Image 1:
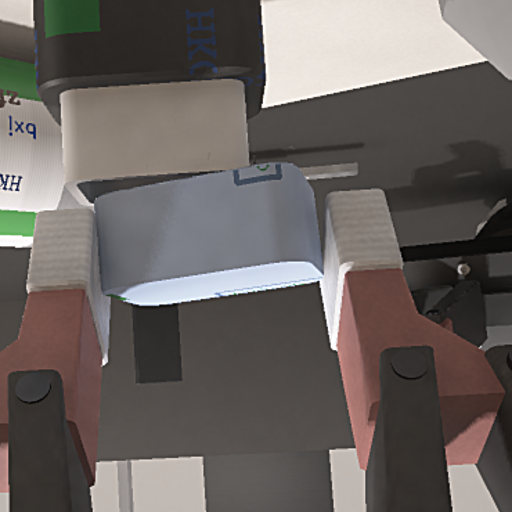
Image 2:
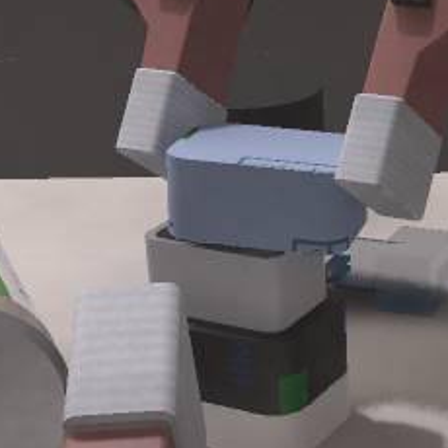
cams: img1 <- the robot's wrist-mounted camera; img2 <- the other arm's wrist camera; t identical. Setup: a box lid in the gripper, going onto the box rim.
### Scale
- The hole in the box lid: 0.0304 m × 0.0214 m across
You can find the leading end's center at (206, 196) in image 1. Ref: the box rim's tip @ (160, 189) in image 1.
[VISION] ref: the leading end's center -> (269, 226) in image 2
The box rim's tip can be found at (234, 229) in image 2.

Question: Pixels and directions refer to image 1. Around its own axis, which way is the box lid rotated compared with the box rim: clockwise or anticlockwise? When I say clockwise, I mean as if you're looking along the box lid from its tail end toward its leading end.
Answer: Anticlockwise
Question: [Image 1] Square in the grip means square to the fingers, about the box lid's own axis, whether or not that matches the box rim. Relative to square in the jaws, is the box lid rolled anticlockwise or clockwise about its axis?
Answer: Anticlockwise
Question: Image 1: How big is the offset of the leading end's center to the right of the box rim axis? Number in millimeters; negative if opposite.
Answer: 7.7
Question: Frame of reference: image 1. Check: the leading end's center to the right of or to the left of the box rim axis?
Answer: Right
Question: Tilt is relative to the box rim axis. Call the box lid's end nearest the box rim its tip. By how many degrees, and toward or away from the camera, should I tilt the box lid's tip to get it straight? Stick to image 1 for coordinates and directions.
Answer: 3 degrees, toward the camera.
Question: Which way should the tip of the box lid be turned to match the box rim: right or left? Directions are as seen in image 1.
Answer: Right
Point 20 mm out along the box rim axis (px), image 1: (167, 307)
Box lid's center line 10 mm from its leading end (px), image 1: (213, 254)
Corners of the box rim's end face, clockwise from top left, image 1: (60, 181), (250, 168), (246, 196), (82, 207)
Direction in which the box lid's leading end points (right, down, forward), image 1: [-0.11, -0.98, 0.16]
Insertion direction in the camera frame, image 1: [-0.06, -0.99, 0.10]
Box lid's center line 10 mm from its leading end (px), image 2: (269, 174)
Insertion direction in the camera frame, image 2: [0.04, 0.88, 0.48]
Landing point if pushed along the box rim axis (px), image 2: (269, 235)
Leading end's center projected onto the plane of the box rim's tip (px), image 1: (206, 186)
